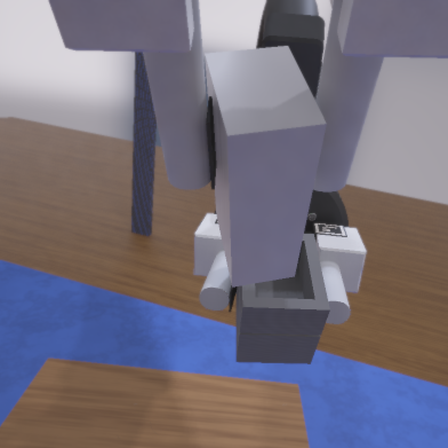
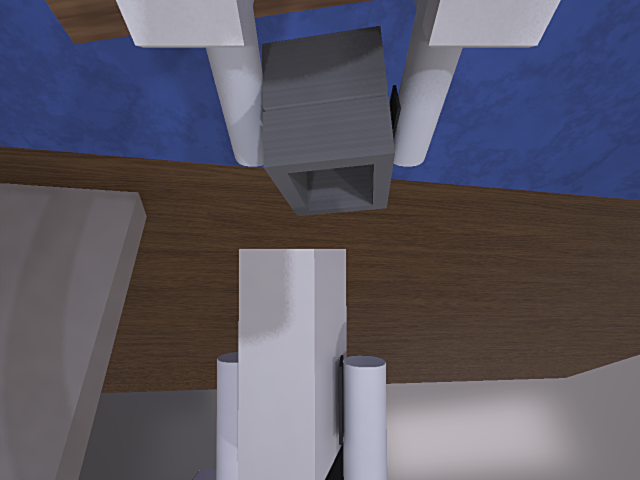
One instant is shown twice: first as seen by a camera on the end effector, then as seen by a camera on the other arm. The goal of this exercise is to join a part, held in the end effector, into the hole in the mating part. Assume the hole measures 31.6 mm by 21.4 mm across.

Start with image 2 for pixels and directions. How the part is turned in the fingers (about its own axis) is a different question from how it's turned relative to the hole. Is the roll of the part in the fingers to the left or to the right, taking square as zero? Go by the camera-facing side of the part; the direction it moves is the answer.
Left
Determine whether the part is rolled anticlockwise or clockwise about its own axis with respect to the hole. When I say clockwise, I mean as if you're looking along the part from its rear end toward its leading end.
Anticlockwise
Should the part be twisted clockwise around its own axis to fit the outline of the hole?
Yes
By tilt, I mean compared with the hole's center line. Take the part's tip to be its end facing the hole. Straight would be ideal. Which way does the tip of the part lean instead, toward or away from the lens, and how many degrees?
Toward the lens, 12°
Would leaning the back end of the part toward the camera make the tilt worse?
No
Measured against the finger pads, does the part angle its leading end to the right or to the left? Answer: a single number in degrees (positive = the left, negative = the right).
0
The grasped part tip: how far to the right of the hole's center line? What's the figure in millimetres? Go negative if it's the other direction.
-11.8
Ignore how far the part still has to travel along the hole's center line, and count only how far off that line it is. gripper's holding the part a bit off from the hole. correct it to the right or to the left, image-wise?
to the right
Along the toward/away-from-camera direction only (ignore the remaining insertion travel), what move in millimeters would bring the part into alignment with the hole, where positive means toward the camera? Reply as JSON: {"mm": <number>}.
{"mm": 6.4}
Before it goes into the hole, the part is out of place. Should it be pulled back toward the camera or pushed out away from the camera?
Pulled back
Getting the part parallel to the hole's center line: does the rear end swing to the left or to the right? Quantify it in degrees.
Right, 3 degrees
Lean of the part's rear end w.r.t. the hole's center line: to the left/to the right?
Left
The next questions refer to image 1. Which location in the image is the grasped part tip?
(253, 244)
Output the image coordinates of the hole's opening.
(281, 266)
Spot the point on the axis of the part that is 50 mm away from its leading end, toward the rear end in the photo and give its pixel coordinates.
(259, 119)
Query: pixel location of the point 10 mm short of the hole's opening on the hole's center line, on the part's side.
(285, 247)
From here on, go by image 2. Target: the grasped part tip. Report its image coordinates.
(298, 249)
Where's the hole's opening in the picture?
(335, 191)
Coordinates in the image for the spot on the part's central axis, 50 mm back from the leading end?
(298, 422)
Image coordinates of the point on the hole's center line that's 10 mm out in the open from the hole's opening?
(338, 224)
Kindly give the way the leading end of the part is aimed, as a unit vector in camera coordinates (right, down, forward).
[0.00, -1.00, 0.05]
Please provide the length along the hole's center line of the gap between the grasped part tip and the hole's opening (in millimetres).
15.0 mm
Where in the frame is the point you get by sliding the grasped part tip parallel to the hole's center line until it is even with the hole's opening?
(296, 200)
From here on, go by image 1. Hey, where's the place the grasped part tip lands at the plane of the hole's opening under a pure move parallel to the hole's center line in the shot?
(249, 274)
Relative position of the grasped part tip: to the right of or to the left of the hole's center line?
Left
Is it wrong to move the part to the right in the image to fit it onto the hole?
No
